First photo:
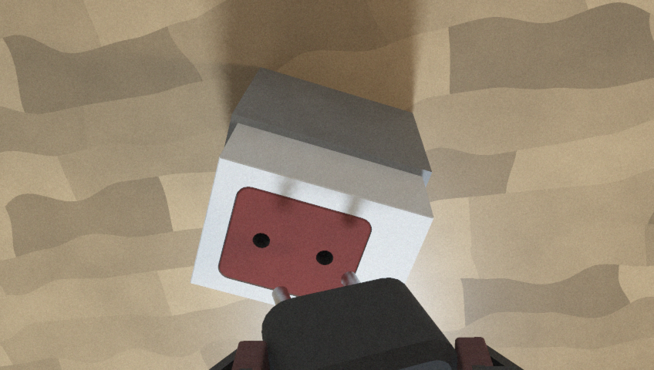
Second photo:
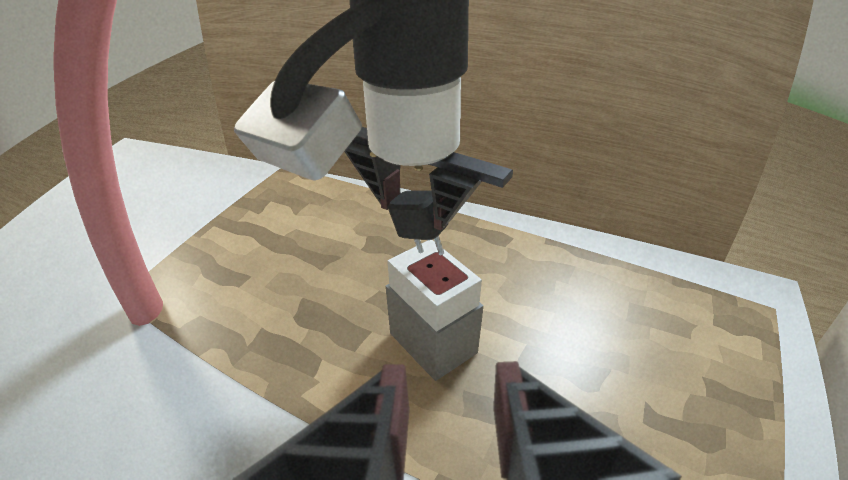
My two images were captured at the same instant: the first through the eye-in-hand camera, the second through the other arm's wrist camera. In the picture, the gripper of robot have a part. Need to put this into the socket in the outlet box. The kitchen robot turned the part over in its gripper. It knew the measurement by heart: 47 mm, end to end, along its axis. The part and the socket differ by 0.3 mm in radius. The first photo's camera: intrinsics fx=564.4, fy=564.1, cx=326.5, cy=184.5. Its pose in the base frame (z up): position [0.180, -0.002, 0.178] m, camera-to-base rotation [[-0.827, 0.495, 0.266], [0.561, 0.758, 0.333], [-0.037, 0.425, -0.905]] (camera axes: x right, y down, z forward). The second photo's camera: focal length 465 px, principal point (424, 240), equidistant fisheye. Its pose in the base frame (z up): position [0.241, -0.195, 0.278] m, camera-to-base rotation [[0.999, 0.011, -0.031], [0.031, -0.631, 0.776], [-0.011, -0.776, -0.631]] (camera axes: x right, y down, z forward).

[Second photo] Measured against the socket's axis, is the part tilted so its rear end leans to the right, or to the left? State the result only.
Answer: left
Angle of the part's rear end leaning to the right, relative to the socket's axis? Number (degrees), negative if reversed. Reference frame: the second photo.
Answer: -16
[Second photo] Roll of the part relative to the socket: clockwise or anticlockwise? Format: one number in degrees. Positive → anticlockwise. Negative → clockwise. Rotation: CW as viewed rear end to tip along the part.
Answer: 19
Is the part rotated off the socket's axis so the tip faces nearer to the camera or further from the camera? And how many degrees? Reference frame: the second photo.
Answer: 10° nearer
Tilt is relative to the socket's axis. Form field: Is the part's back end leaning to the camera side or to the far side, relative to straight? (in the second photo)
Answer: The back end leans 10° to the far side.
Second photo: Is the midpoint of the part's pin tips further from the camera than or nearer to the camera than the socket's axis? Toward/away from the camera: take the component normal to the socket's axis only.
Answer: further
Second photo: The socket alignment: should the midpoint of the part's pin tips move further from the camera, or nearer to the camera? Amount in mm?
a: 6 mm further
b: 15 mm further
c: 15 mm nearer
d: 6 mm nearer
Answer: d
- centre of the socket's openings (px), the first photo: (293, 249)
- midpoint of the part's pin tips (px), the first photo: (314, 284)
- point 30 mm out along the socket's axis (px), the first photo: (281, 314)
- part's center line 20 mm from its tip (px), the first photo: (337, 330)
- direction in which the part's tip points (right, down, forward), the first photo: [-0.29, -0.38, 0.88]
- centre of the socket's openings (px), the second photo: (437, 272)
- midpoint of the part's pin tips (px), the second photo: (431, 253)
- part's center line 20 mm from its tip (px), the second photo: (423, 230)
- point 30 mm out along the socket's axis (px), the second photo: (437, 241)
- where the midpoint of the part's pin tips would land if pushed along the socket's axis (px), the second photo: (431, 267)
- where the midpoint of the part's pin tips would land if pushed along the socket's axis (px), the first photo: (317, 255)
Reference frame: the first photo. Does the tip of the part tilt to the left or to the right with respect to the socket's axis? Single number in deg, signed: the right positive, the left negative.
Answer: -19
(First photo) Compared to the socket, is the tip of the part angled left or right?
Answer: Left.
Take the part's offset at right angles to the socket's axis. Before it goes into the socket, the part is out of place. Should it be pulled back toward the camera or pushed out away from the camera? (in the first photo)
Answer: Pulled back
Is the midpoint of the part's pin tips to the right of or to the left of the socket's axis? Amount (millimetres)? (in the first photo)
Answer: 7 mm right
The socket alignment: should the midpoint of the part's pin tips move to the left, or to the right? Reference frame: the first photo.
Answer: left
